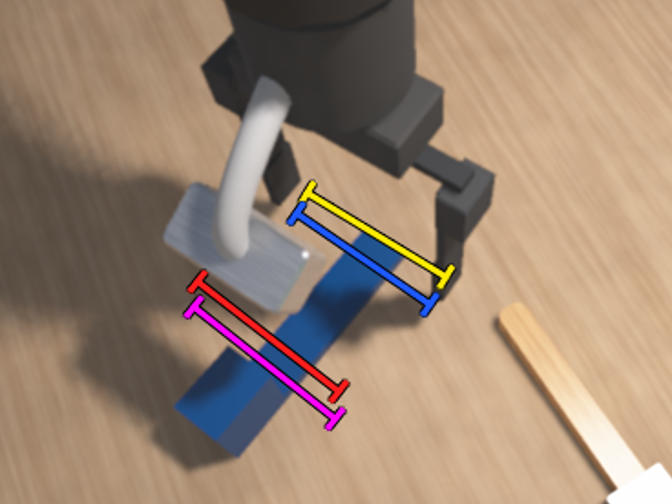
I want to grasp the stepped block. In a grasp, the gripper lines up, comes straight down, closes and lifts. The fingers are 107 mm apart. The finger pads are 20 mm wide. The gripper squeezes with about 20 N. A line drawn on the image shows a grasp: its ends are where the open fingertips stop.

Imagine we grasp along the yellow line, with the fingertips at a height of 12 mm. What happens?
A finger catches its edge, and pushes it aside.
